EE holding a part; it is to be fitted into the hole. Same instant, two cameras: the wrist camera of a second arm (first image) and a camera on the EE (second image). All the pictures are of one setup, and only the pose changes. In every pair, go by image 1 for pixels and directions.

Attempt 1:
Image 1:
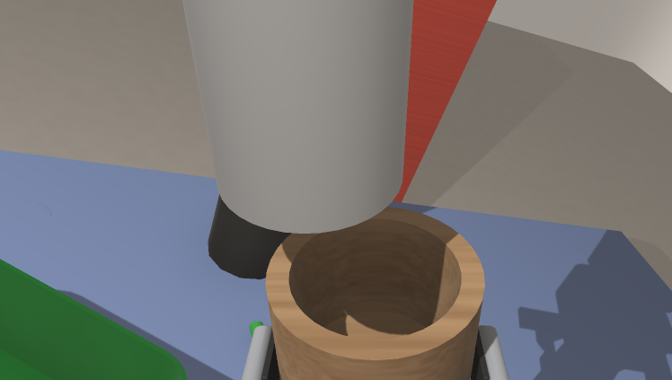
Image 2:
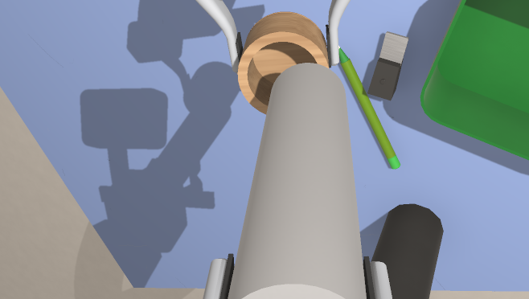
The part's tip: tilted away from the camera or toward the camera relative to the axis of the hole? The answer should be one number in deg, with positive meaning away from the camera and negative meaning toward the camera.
+2
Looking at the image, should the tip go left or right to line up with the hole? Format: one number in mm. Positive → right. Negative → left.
+9.9
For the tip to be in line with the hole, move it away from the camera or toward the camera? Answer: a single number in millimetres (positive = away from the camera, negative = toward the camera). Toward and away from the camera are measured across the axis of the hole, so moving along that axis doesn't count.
-2.3
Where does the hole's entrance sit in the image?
(375,272)

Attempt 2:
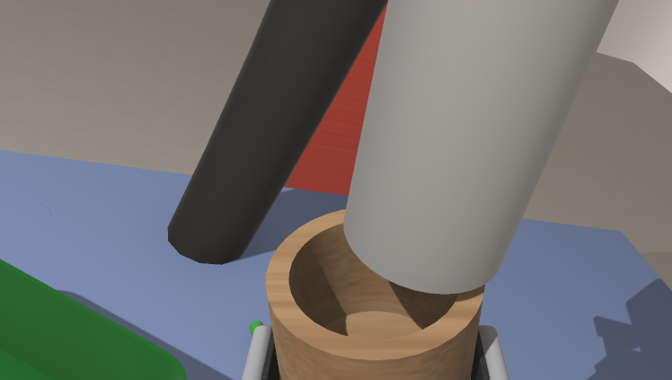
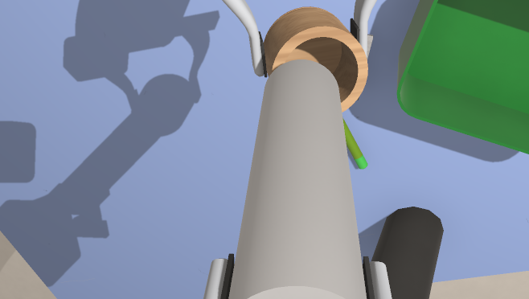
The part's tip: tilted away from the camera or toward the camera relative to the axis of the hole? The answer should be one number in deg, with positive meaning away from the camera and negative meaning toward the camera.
0
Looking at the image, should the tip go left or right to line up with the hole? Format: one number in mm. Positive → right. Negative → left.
-8.4
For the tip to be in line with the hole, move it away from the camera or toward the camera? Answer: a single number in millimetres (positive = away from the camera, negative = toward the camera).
-5.7
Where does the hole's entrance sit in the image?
(375,272)

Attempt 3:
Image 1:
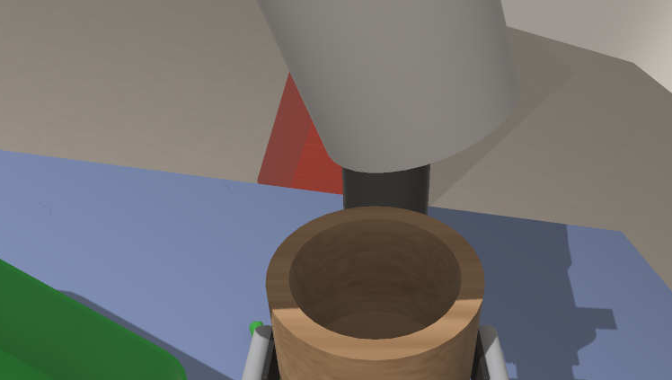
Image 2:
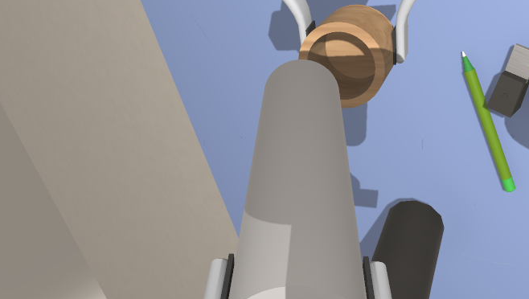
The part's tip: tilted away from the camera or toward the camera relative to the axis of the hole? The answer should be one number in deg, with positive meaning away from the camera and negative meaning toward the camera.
0
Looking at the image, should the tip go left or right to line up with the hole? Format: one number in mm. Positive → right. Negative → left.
-6.3
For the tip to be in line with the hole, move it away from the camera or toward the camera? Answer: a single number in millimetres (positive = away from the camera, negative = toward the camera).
-0.9
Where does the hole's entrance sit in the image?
(375,272)

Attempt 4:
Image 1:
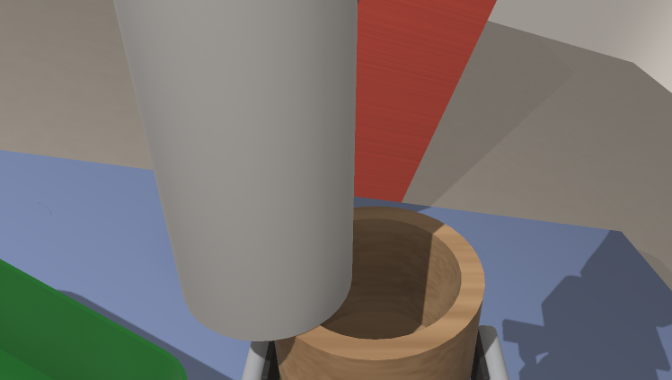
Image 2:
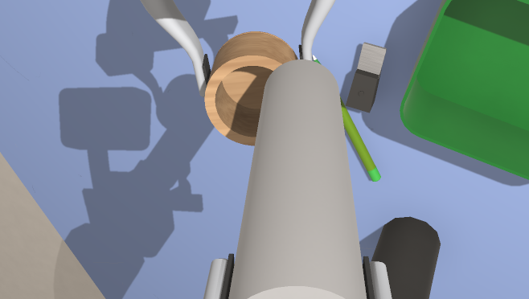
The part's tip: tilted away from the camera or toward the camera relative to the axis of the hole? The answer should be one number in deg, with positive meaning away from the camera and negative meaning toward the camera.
+1
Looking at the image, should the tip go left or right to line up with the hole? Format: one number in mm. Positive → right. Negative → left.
+18.5
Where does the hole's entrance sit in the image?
(375,272)

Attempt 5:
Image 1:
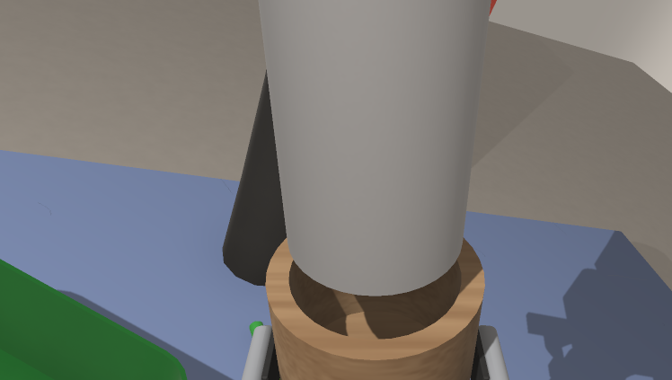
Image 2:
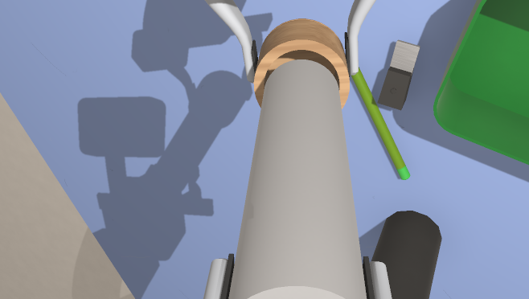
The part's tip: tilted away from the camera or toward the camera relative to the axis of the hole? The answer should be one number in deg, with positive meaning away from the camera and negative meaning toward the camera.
0
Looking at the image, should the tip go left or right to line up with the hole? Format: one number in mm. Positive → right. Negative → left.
0.0
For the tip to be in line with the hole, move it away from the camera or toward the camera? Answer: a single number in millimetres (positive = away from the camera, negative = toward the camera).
0.0
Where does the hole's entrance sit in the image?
(375,272)

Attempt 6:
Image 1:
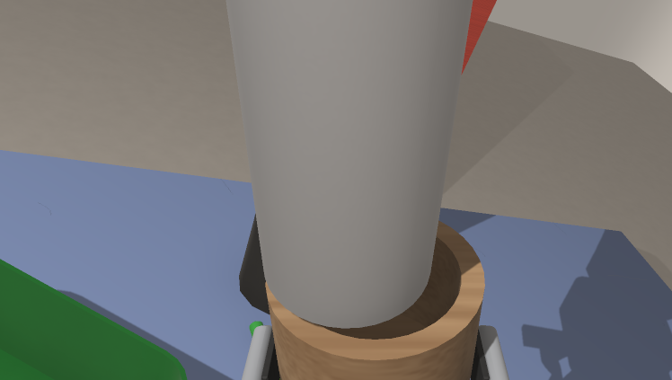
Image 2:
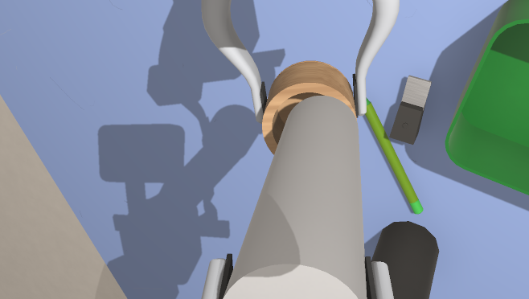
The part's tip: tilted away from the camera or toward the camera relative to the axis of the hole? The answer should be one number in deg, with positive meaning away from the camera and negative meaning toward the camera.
+6
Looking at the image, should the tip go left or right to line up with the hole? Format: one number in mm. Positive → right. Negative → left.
+4.7
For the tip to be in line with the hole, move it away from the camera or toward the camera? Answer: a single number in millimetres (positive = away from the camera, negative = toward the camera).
-0.6
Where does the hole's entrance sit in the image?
(375,272)
